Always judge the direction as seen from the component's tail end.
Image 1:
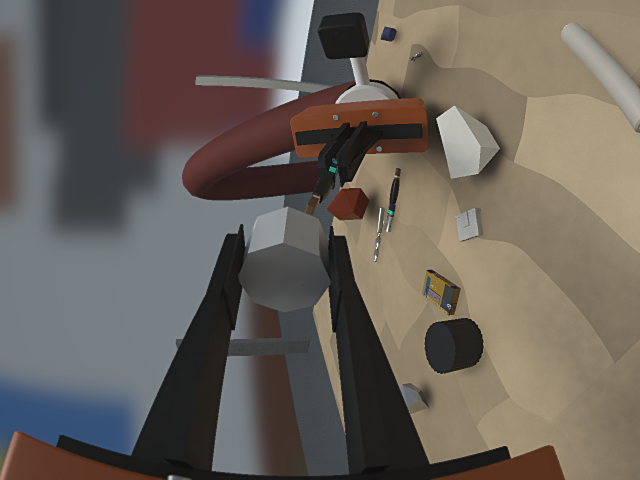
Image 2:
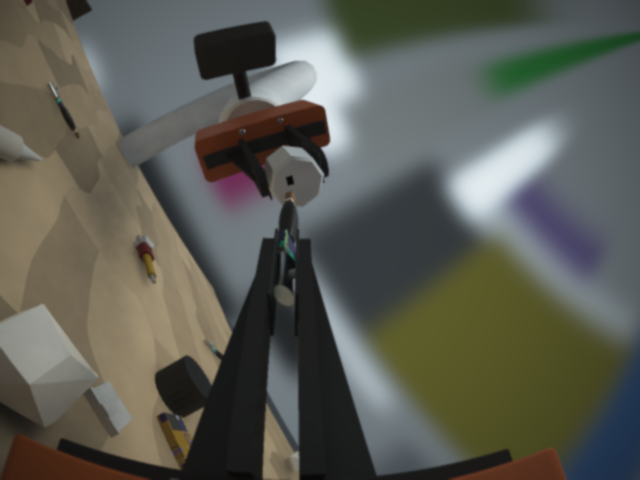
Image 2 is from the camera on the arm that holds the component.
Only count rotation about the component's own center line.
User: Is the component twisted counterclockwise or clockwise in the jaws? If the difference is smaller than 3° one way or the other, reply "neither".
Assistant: Counterclockwise

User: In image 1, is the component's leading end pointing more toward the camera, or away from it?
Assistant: Toward
